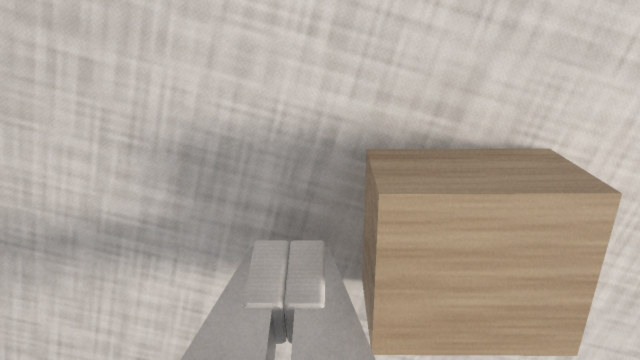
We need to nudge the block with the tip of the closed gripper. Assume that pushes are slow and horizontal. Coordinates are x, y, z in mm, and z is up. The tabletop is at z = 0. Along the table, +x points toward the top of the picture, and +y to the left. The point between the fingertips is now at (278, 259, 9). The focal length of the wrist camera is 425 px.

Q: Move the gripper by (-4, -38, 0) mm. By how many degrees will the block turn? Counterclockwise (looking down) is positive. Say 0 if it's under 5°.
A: 35
